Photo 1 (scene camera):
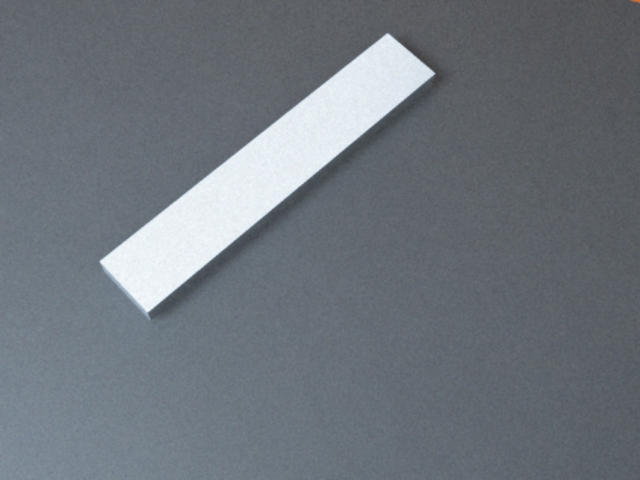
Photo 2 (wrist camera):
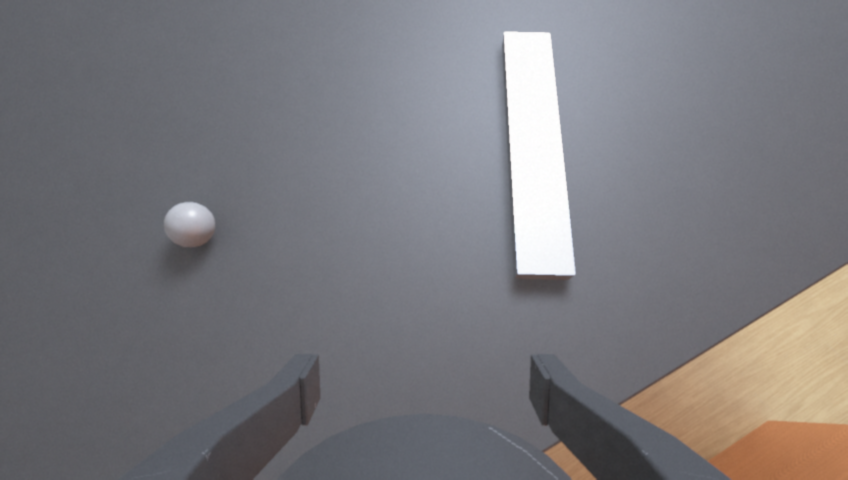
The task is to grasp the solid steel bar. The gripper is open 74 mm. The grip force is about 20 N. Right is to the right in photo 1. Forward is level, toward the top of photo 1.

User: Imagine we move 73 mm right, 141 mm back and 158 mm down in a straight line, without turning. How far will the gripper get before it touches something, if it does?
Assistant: About 182 mm
